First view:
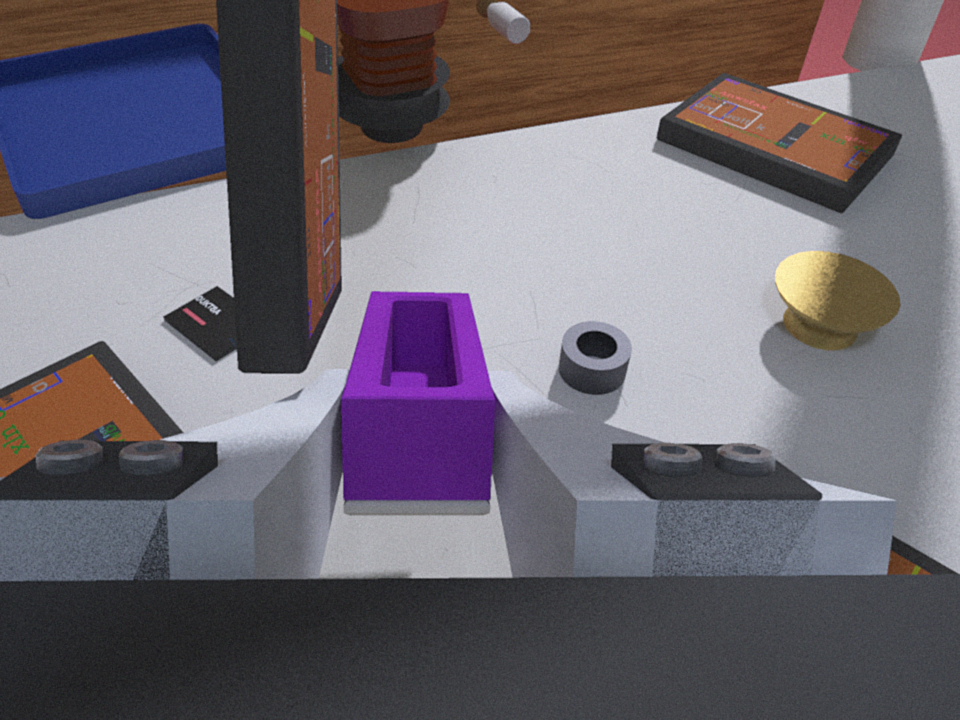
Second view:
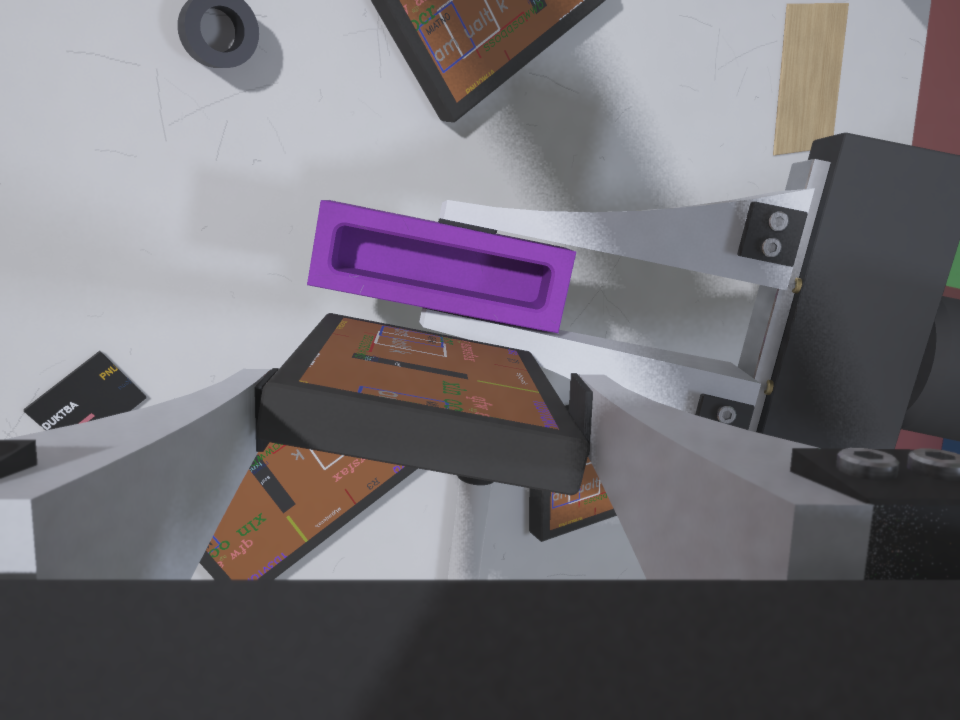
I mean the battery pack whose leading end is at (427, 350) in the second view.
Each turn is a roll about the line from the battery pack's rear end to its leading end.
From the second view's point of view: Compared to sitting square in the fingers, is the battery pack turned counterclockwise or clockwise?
Clockwise
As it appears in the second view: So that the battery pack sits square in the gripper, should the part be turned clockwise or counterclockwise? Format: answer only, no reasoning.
Counterclockwise
